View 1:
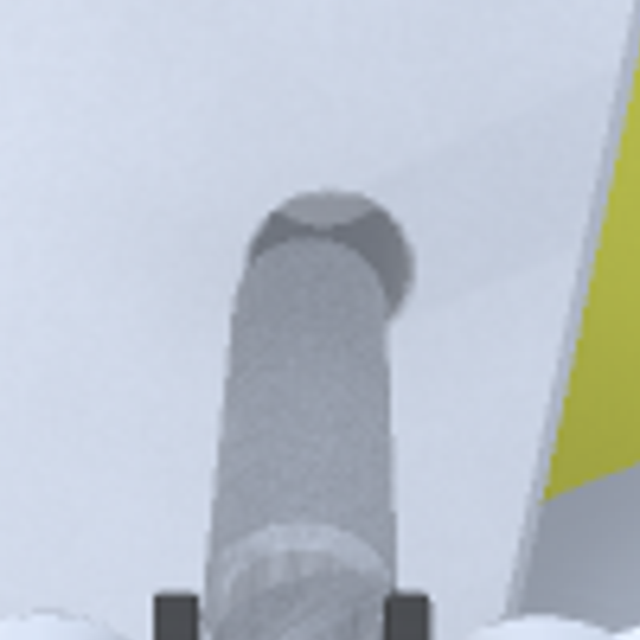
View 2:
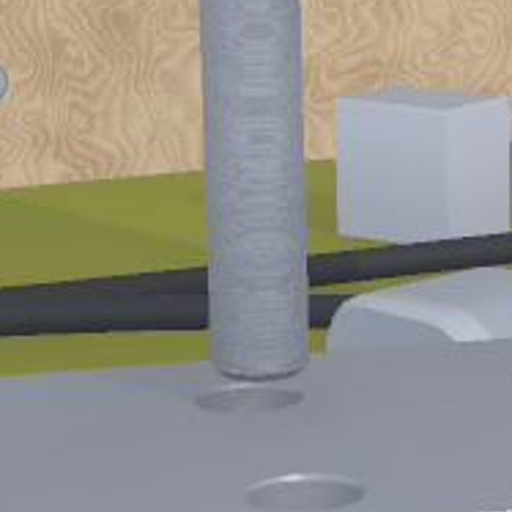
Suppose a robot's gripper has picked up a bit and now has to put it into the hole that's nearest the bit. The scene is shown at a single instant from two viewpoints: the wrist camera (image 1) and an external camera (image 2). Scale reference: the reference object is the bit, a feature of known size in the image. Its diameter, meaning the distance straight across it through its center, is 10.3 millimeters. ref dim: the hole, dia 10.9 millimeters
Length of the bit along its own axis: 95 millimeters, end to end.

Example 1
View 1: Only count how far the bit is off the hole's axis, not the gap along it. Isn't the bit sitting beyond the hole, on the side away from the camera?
Yes

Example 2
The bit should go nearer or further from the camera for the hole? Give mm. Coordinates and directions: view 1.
Nearer, 1.1 mm.

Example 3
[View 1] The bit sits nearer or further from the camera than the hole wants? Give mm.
Further, 1.1 mm.

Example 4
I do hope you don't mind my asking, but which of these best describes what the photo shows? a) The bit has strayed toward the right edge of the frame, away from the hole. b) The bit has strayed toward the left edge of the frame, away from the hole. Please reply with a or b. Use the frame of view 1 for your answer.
b

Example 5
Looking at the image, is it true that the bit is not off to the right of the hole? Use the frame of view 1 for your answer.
Yes

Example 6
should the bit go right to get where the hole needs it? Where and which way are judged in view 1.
yes
